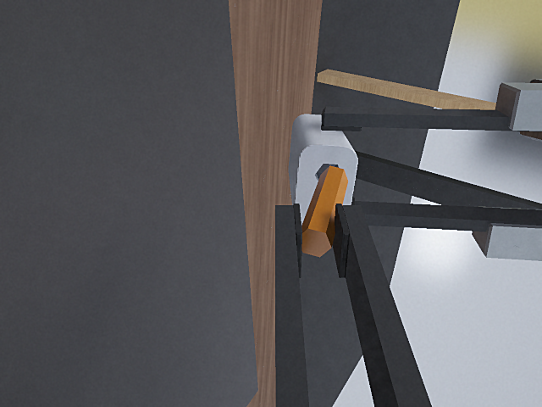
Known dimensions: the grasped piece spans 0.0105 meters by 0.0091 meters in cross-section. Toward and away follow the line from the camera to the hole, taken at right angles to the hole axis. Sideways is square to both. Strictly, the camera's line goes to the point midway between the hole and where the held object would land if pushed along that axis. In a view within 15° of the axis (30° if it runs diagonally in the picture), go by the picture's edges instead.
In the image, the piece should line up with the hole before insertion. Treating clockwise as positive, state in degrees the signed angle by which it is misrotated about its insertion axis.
+4.0°
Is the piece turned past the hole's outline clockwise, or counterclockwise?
clockwise
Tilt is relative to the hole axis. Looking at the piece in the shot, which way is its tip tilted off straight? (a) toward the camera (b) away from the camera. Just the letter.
a
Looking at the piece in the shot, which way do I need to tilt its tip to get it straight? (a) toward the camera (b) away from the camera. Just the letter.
b
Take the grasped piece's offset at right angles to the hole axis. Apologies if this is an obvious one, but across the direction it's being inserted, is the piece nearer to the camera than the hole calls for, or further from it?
nearer
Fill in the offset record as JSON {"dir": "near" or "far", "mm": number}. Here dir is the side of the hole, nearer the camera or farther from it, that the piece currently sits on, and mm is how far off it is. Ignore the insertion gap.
{"dir": "near", "mm": 1.8}
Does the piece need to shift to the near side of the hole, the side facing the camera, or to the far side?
far
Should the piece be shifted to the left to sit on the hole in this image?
Yes
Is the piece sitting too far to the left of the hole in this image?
No
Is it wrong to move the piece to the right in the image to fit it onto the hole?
Yes
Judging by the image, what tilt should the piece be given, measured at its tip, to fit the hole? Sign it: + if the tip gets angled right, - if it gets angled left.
-17.3°
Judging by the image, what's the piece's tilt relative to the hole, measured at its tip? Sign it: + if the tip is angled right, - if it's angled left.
17.3°
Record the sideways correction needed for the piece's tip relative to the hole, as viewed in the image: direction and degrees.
Left, 17.3°
